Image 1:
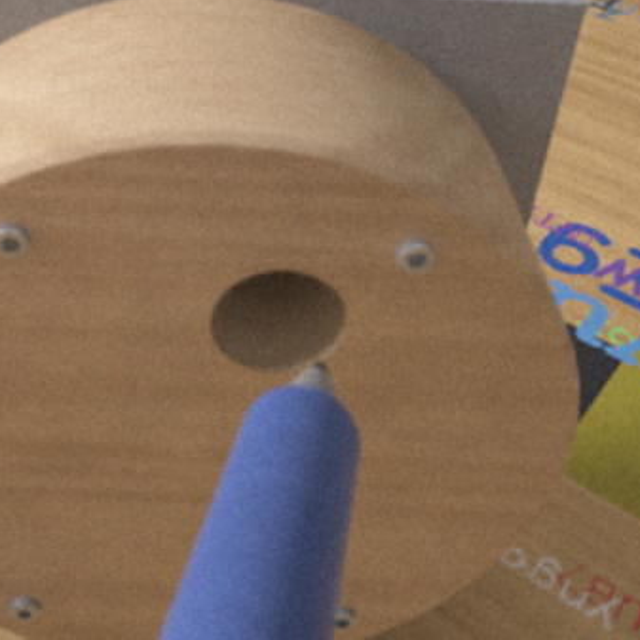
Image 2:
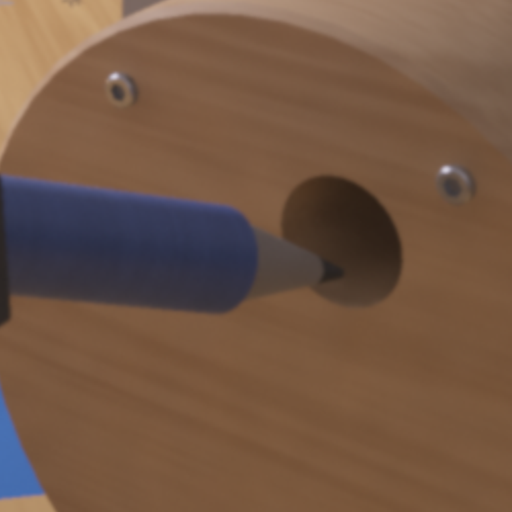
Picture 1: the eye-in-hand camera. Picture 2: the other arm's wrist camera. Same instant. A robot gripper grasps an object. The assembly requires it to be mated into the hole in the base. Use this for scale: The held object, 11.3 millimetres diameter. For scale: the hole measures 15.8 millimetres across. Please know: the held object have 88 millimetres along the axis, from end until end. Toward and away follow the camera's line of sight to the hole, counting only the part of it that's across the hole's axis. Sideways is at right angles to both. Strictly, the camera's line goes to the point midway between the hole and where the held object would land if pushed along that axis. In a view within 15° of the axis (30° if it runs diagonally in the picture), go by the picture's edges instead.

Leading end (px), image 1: (320, 366)
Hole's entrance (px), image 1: (278, 323)
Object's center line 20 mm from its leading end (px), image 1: (298, 450)
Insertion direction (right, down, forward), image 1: [0.00, -0.52, 0.85]
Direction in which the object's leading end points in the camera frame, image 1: [0.22, -0.15, 0.96]
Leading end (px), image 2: (340, 273)
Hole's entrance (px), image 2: (340, 242)
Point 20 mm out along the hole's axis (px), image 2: (237, 307)
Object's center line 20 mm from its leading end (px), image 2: (207, 258)
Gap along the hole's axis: 6.5 mm
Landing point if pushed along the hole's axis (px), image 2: (372, 252)
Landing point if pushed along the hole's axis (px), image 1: (314, 324)
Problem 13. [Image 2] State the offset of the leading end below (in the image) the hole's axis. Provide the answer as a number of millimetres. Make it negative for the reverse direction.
2.8
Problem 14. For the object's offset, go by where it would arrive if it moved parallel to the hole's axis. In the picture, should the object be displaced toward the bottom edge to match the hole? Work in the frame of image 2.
No
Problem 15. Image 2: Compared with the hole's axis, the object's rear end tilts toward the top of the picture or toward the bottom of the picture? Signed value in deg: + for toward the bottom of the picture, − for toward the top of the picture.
-26
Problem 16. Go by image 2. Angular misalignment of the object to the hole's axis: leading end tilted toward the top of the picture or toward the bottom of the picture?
Down
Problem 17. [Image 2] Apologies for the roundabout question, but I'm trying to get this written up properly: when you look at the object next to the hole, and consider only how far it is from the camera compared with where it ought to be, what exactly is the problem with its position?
It's too close to the camera
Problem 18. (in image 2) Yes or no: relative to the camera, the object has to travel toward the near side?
No
